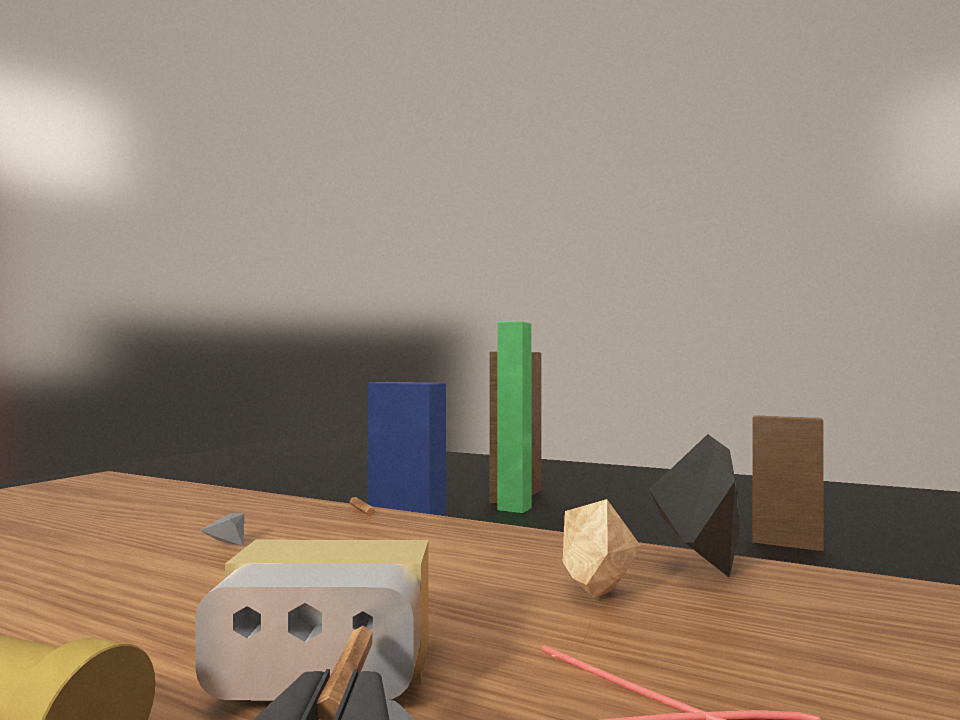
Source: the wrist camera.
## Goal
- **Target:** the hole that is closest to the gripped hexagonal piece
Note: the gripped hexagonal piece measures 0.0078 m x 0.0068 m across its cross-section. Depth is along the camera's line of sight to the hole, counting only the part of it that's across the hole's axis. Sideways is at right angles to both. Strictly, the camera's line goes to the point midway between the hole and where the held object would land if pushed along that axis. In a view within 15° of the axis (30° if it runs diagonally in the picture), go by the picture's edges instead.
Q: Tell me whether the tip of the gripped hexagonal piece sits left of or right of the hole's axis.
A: right
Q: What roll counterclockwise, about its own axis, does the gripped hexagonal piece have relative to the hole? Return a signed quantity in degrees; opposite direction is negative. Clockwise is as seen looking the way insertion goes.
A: 0
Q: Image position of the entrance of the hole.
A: [362, 622]
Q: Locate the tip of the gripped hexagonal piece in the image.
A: [362, 636]
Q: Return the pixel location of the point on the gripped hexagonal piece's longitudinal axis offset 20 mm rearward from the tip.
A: [349, 666]
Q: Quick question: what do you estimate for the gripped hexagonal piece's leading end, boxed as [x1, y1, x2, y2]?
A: [353, 626, 372, 647]
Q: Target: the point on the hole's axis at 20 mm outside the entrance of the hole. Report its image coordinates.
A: [350, 650]
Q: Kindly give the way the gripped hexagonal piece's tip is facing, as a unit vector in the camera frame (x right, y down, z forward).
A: [0.02, 0.00, 1.00]
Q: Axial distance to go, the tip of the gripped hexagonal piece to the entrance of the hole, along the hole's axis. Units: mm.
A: 7.8 mm
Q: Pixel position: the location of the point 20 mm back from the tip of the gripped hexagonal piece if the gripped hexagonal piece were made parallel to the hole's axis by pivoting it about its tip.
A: [349, 667]
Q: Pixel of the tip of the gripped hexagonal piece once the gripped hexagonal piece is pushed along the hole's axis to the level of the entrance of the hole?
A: [367, 626]
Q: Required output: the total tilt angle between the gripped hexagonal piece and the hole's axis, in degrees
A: 1
